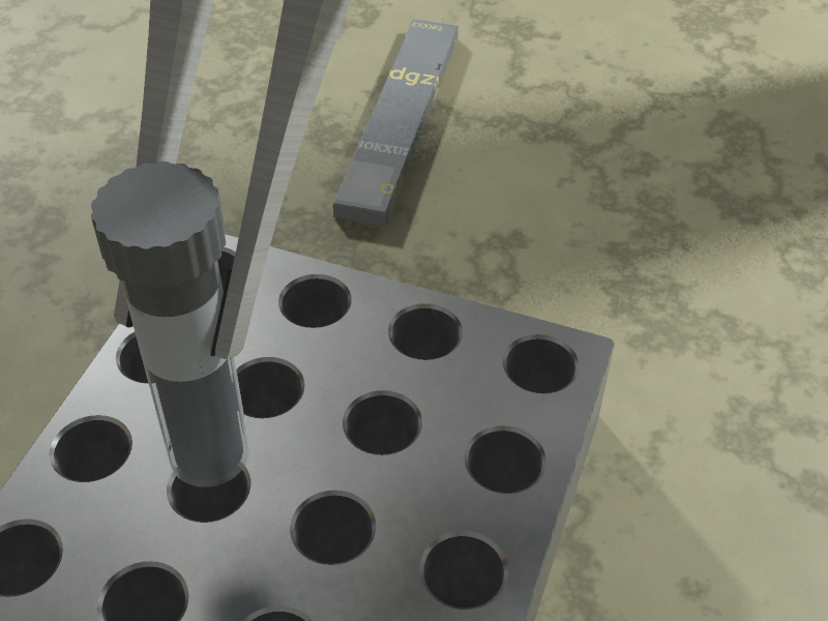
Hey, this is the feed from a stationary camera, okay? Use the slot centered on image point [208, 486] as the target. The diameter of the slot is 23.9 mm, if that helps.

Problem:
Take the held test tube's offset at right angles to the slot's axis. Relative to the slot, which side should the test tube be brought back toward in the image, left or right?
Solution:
Left

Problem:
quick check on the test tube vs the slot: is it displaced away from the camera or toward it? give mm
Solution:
toward the camera, 19.1 mm
